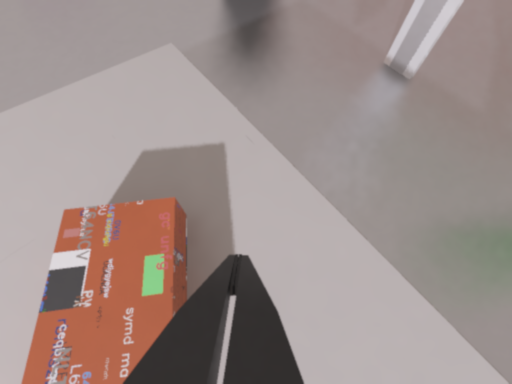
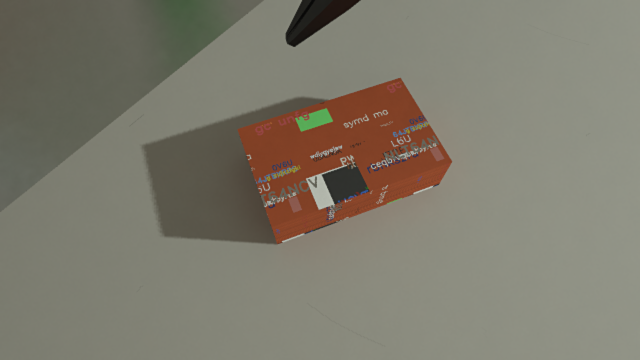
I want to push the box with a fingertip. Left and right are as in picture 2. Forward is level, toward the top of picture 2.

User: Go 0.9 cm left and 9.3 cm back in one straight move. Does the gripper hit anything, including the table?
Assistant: No
